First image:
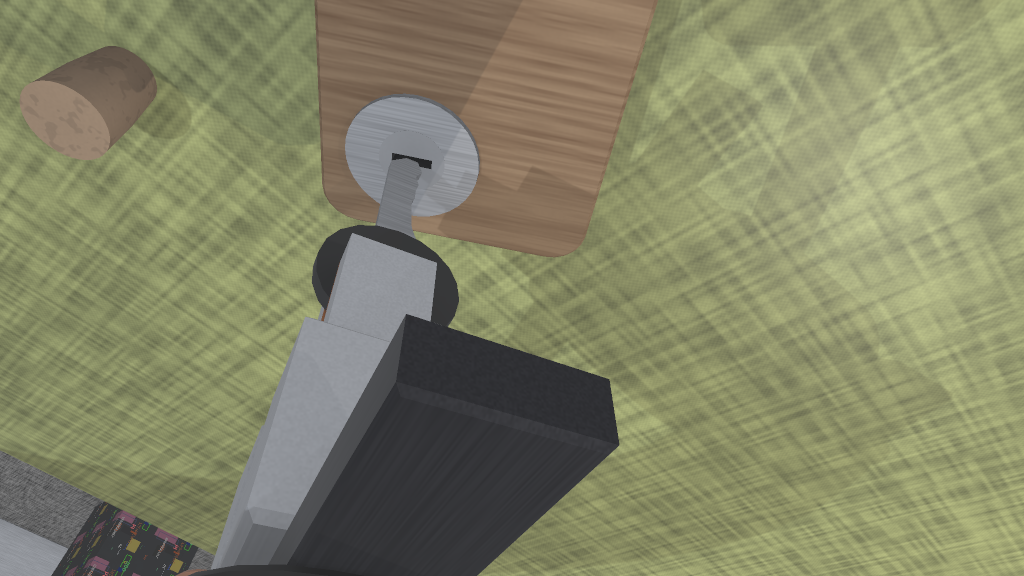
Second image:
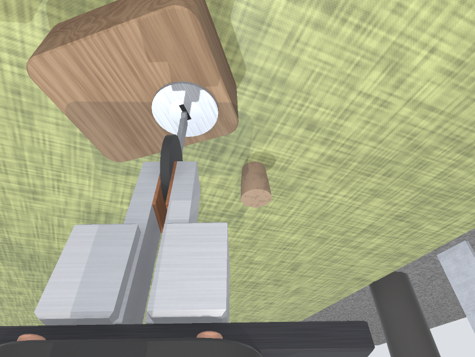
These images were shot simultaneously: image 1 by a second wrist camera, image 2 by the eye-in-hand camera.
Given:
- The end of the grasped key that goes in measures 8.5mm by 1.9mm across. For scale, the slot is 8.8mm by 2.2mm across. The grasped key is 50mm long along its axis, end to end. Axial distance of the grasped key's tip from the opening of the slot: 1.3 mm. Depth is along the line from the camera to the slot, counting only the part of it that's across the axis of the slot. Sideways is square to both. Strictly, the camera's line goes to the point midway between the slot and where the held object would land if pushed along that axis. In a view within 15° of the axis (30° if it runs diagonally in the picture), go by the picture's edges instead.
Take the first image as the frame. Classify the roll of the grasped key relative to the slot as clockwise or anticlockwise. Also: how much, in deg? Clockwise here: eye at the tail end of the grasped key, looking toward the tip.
clockwise, 17°

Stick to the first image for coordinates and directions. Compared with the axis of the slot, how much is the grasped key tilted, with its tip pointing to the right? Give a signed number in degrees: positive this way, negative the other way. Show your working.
Tip at (410, 163)
20 mm back along its center line: (400, 220)
If it were straight, that would be at (387, 217)
The difference has a component of 12.6 px to the right
At about 5.3 px/mm, that's 12.6 / 5.3 = 2.4 mm
Its tail end leans asin(2.4 / 20) = 7° that way, so its tip points to the left
So: -7

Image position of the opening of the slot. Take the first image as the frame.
(411, 160)

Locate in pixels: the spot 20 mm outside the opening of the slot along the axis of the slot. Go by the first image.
(388, 214)

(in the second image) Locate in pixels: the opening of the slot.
(185, 112)

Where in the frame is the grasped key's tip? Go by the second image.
(184, 114)

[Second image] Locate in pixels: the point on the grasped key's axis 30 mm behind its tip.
(175, 157)

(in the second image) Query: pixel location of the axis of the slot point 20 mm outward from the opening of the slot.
(181, 143)

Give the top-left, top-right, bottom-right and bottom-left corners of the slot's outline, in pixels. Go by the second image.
(178, 105), (183, 104), (191, 119), (187, 120)

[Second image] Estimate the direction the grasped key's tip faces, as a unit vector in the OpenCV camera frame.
[-0.01, -0.69, 0.73]

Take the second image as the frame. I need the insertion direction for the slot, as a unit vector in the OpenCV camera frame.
[-0.04, -0.77, 0.64]

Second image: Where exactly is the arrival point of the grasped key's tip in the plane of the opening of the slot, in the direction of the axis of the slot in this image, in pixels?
(185, 112)

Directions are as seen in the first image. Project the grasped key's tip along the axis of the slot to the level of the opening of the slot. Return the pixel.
(412, 160)
